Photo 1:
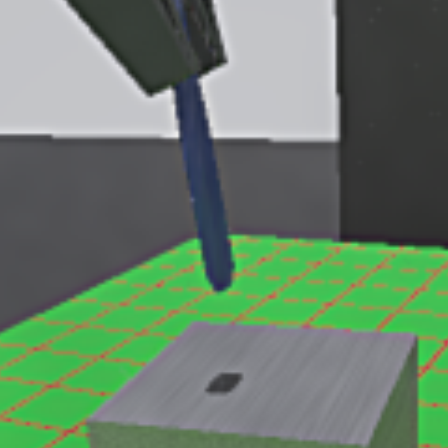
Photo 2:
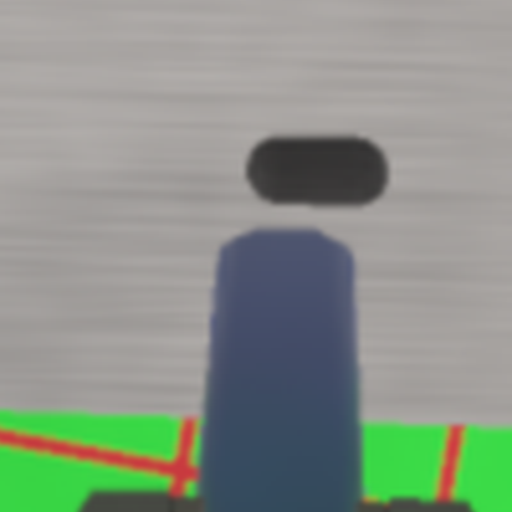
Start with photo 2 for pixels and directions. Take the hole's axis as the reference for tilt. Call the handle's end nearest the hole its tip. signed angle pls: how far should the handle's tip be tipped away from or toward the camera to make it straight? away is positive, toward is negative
+7.1°
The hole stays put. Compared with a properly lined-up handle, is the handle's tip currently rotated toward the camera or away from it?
The tip is rotated 7.1° toward the camera.
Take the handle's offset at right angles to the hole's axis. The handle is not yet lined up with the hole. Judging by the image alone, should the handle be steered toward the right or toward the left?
Toward the right
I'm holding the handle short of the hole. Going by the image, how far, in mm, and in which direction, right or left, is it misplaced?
2.7 mm, left
